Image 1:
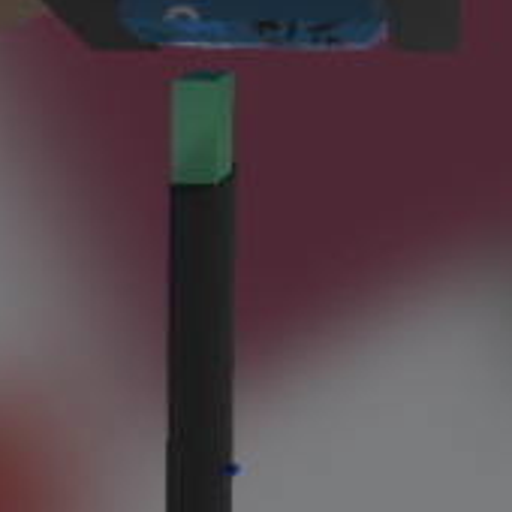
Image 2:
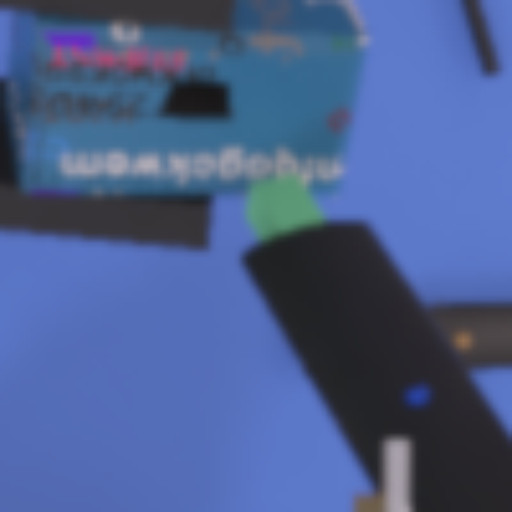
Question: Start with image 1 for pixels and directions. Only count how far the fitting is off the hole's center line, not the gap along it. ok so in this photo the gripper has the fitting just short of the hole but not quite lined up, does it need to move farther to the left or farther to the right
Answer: farther to the right
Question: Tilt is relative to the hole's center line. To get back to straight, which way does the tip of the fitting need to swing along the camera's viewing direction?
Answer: Away from the camera
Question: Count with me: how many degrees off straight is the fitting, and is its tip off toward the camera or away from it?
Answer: 9.7 degrees, toward the camera.
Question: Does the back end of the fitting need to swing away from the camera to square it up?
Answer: No
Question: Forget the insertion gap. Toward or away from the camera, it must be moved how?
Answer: Toward the camera
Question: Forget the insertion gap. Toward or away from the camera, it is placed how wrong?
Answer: Too far away from the camera
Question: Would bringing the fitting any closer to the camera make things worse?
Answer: No
